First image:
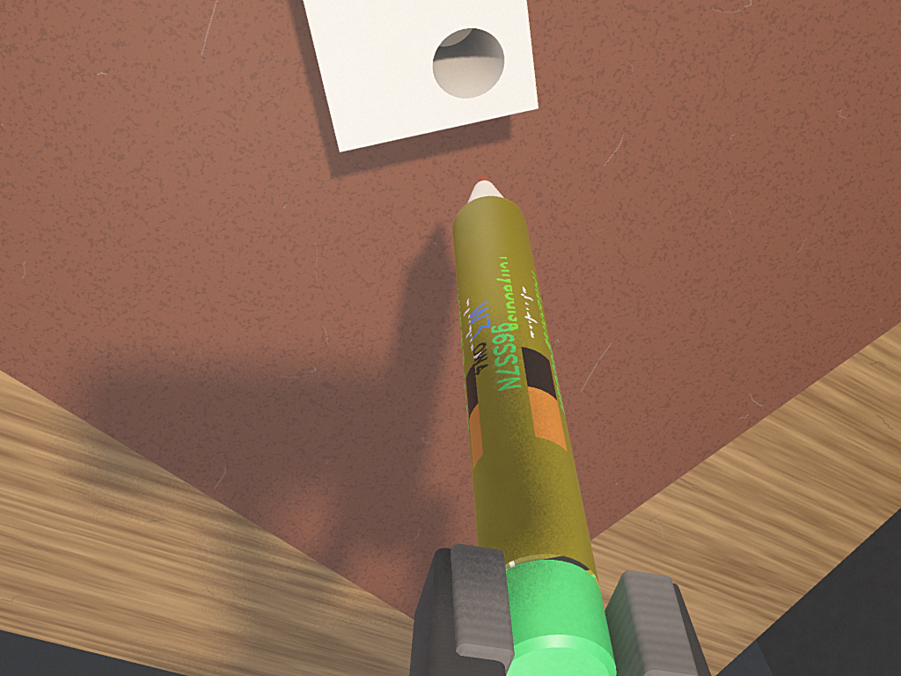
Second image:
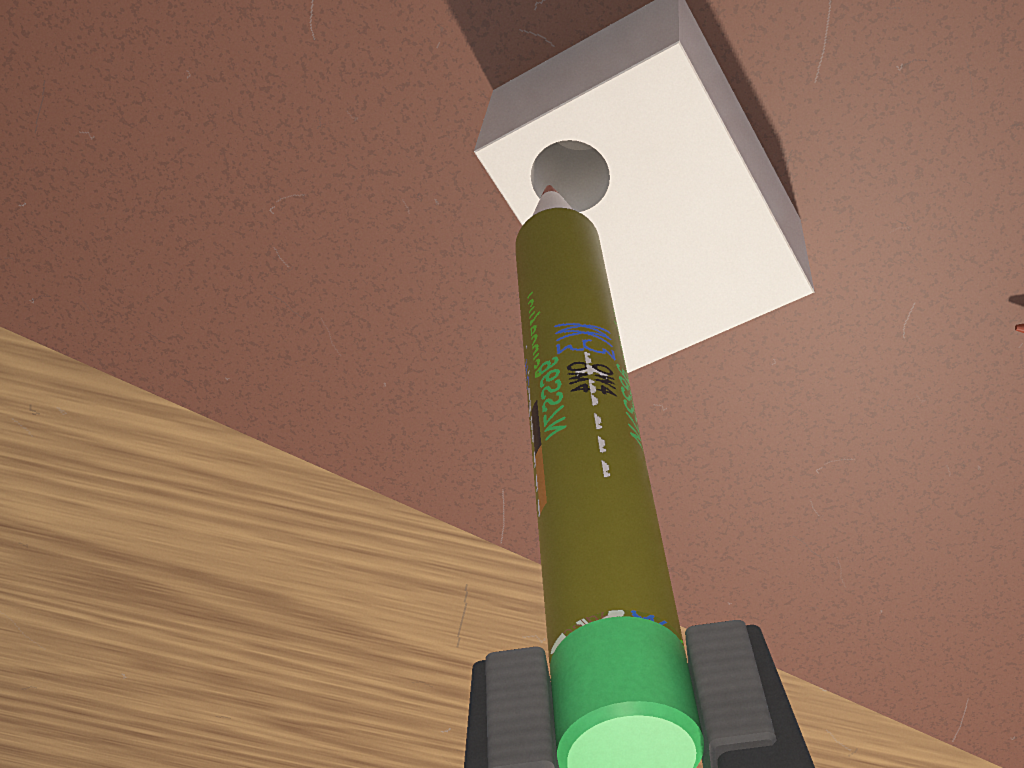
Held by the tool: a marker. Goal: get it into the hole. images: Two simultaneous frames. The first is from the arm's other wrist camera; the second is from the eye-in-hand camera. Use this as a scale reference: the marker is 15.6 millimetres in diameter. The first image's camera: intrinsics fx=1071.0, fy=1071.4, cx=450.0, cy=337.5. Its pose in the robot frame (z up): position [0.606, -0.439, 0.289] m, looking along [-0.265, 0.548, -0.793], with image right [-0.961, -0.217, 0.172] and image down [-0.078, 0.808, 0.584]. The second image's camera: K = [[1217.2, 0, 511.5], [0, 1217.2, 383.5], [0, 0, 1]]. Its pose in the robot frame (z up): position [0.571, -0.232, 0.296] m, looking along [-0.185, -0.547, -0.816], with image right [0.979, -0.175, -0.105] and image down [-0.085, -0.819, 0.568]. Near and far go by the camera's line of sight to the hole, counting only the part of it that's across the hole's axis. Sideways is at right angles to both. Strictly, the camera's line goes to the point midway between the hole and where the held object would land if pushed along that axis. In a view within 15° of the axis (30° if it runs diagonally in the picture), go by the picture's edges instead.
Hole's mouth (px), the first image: (468, 63)
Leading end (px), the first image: (482, 178)
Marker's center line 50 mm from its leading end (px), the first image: (498, 291)
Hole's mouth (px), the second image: (570, 177)
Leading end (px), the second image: (549, 188)
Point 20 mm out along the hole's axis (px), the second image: (564, 216)
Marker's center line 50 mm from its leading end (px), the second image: (567, 315)
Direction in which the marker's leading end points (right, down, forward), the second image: [-0.04, -0.56, 0.83]
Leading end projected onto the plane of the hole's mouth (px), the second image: (561, 121)
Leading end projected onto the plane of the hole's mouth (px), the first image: (456, 114)
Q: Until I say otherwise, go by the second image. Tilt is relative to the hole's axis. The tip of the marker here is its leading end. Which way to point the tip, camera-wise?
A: Toward the camera.
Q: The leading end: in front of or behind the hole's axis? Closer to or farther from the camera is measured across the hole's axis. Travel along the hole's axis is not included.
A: In front
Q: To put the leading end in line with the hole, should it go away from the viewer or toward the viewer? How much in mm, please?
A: Away, 13 mm
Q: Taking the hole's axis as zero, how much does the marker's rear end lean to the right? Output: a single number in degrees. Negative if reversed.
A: +8
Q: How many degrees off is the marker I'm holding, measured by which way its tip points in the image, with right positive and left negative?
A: -8°
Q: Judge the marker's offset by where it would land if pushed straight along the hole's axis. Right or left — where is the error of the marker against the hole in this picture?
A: Left
